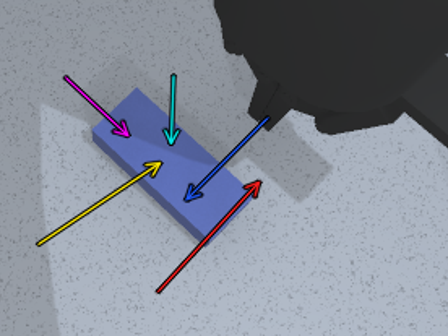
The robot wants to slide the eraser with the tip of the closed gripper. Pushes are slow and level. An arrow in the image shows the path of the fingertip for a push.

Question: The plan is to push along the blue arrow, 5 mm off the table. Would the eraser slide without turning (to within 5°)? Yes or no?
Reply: No
